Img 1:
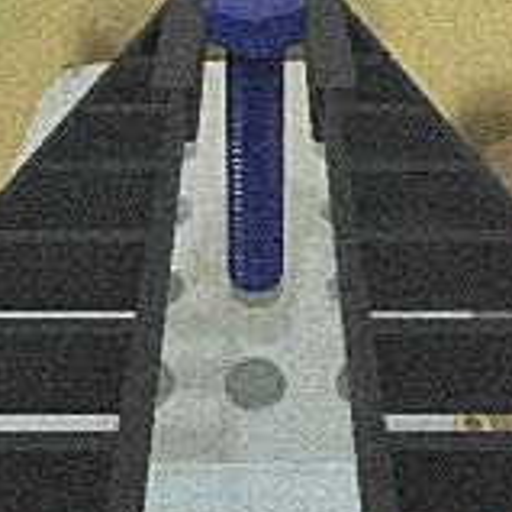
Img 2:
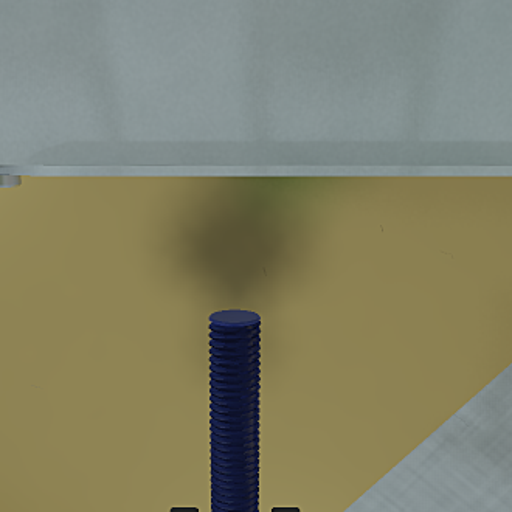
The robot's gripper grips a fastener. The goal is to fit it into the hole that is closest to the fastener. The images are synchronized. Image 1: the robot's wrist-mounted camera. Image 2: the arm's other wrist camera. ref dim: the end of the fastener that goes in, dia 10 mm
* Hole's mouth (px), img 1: (255, 379)
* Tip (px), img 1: (255, 273)
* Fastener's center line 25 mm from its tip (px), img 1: (255, 150)
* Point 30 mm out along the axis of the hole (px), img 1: (255, 243)
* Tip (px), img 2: (234, 315)
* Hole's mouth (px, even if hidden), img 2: (234, 169)
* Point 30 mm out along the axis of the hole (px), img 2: (234, 334)
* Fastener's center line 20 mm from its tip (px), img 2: (234, 415)
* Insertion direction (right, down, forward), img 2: [0.00, -0.94, -0.35]
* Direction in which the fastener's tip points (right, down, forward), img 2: [0.00, -0.94, -0.35]
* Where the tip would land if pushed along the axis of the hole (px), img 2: (234, 170)
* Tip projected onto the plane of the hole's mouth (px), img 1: (255, 390)
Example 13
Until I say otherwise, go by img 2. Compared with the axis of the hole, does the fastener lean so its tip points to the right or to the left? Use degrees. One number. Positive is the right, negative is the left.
0
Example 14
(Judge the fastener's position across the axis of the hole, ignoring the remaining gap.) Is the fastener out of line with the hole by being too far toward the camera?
Yes
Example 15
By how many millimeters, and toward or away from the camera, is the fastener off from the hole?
2.4 mm toward the camera.
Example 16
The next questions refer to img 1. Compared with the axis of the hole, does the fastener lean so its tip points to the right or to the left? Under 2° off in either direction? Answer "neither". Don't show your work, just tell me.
neither
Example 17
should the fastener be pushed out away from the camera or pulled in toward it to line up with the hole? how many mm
pushed out away from the camera, 2.4 mm
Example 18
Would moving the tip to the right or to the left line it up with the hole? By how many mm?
0.0 mm
